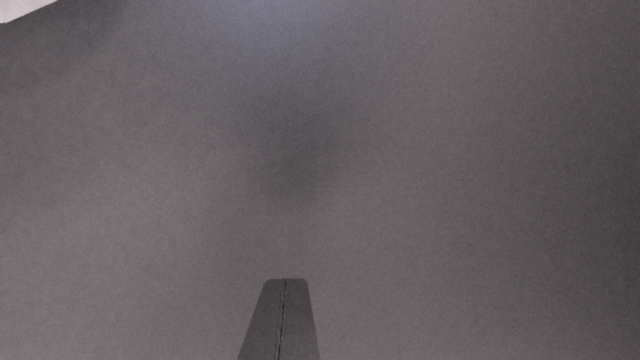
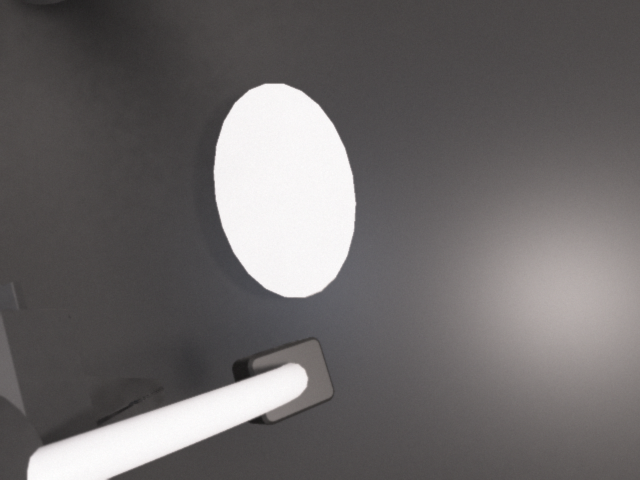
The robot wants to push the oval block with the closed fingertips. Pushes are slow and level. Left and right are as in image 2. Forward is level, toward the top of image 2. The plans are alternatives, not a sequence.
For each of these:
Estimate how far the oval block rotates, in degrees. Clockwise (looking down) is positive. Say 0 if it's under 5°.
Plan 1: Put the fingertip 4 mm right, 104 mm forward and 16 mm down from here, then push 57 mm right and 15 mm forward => 0
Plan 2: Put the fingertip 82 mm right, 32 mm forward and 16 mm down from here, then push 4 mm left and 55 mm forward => 0
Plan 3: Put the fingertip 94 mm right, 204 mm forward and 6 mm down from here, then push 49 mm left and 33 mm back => -27
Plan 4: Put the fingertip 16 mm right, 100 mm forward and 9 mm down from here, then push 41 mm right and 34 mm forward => 11
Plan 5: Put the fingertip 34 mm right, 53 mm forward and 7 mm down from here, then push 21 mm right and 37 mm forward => 0
